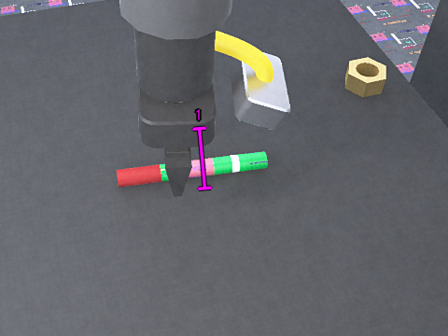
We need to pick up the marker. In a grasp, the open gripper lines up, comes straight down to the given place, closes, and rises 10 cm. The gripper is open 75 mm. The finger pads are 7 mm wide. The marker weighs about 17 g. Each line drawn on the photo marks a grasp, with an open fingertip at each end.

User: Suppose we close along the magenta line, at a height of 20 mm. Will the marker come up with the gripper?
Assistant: No
